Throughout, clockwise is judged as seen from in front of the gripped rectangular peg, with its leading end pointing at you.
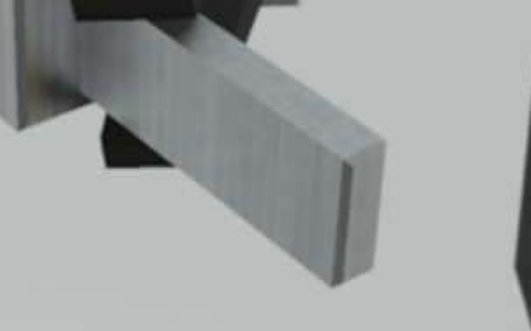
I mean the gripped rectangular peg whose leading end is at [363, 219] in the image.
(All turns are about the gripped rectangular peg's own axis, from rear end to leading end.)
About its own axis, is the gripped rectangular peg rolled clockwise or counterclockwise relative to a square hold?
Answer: clockwise
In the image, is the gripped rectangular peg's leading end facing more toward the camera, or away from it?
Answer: toward
